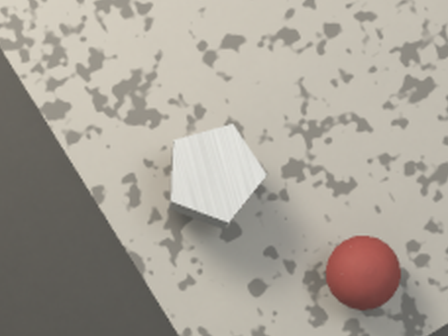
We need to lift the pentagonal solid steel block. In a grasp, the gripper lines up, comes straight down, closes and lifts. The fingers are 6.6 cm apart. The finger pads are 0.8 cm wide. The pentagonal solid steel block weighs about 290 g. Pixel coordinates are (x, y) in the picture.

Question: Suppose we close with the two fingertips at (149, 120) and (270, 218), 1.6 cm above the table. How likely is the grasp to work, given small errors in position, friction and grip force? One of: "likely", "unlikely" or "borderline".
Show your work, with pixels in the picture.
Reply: Way in: clear.
The fingers overlap it by 1.7 cm from their tips.
Width at the pads: 3.8 cm
Once gripped, the pads press on it head-on.
Weight: about 290 g
Center of mass: (212, 177), 0.2 cm horizontally from the middle of where it's gripped
The pads can hold that.
Answer: likely
